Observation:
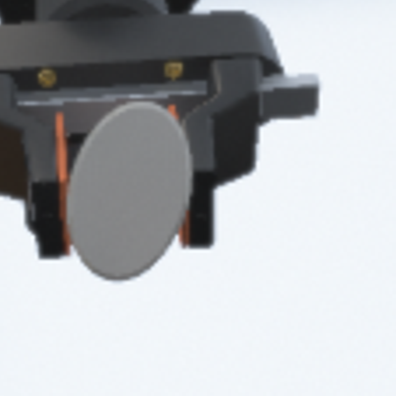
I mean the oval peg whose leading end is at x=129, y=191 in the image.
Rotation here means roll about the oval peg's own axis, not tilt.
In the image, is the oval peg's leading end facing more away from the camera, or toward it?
toward
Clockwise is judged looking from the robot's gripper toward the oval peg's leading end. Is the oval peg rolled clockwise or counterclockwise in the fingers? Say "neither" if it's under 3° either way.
counterclockwise
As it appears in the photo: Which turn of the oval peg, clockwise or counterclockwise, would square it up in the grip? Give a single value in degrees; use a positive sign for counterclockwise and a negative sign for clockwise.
18
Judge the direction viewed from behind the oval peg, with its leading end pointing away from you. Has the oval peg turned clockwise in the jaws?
no
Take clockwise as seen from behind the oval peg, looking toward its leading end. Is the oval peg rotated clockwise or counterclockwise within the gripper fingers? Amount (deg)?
counterclockwise, 18°
